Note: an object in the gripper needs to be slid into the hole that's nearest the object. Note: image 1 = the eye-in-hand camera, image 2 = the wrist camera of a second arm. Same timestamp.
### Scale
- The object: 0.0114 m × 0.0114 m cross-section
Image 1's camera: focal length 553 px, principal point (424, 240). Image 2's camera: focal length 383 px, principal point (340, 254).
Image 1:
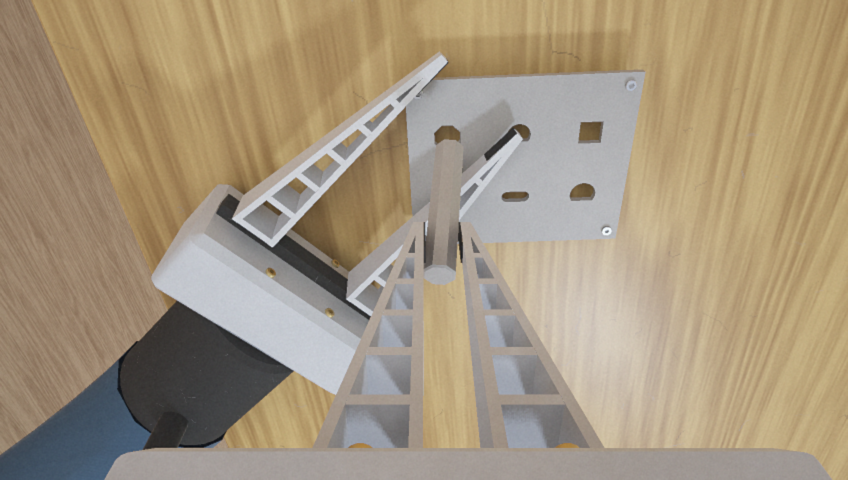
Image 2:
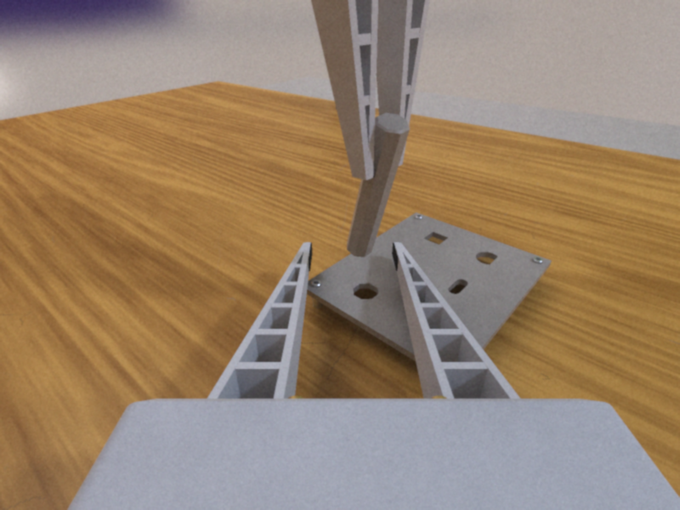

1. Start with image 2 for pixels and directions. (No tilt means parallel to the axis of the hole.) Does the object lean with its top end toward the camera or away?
toward
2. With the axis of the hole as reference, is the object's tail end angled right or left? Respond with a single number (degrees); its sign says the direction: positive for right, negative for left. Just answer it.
10
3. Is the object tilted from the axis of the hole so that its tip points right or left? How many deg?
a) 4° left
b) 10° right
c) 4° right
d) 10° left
d
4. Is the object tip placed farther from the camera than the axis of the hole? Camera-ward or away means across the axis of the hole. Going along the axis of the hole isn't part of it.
Yes
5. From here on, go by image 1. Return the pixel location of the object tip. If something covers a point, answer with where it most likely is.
(449, 149)
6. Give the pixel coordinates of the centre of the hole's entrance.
(447, 138)
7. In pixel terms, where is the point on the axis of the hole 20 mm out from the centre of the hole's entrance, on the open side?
(449, 156)
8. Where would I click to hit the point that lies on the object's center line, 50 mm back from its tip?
(441, 242)
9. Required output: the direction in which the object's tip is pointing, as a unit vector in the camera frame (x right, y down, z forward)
[0.09, -0.78, 0.62]
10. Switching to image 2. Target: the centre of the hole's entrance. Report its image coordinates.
(365, 290)
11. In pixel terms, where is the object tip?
(358, 248)
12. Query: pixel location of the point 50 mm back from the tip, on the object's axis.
(382, 159)
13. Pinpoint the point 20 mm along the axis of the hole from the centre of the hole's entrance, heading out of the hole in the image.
(366, 256)
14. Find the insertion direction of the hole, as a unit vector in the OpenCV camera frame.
[0.02, 0.83, 0.56]
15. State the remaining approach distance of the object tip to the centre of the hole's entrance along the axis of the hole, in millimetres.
22.7 mm
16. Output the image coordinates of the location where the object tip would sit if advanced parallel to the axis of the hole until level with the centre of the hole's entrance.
(358, 286)
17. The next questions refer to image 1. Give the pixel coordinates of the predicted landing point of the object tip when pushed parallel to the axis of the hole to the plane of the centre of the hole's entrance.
(447, 128)
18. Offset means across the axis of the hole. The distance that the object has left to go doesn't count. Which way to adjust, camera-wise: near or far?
Far.
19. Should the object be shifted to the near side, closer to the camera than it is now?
No
